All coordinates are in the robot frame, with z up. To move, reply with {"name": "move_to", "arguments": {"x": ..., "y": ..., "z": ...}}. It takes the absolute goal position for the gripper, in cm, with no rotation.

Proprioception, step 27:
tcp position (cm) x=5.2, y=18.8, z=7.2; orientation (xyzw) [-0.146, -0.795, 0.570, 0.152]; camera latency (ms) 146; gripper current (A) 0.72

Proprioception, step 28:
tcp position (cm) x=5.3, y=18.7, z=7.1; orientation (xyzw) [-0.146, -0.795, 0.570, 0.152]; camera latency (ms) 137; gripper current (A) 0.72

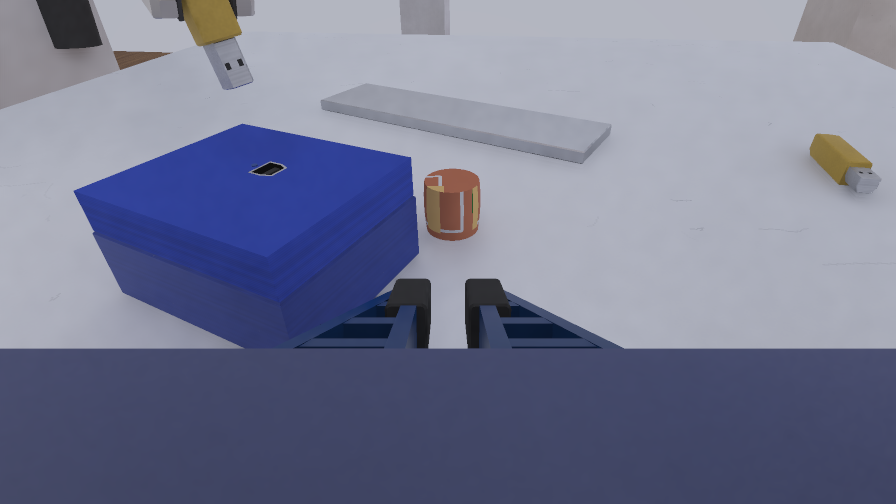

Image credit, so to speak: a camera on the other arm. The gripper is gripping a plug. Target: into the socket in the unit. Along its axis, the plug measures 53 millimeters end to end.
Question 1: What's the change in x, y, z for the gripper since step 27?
x=0.1, y=-0.1, z=-0.1
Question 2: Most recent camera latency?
137 ms
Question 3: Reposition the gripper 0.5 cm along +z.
{"name": "move_to", "arguments": {"x": 5.3, "y": 18.7, "z": 7.6}}
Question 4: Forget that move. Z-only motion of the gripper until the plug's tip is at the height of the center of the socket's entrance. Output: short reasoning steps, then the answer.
Now at x=5.3, y=18.7, z=7.1
Move by x=0.0, y=0.0, z=-2.7
x: 5.3 + 0.0 = 5.3
y: 18.7 + 0.0 = 18.7
z: 7.1 - 2.7 = 4.4
Answer: {"name": "move_to", "arguments": {"x": 5.3, "y": 18.7, "z": 4.4}}
